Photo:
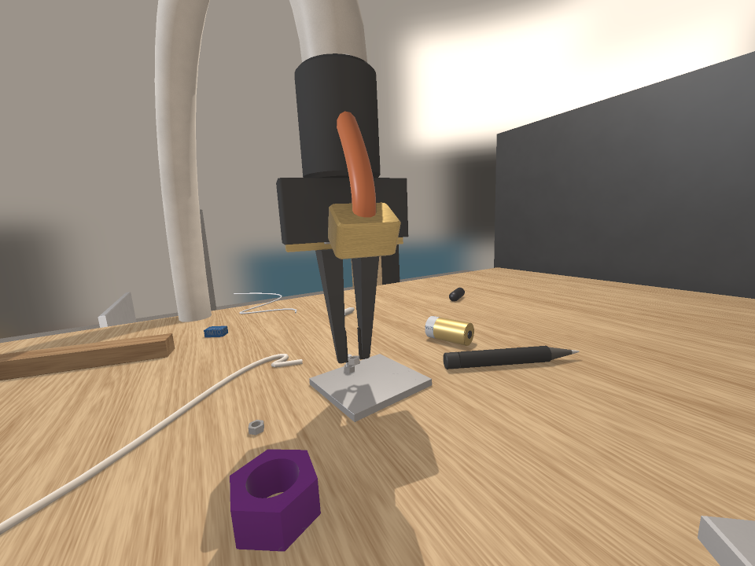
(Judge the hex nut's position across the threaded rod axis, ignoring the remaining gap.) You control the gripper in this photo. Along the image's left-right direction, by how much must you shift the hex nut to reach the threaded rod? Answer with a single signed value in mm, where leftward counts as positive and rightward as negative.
+5 mm

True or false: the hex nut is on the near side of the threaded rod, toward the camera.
True

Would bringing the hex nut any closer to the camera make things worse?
Yes
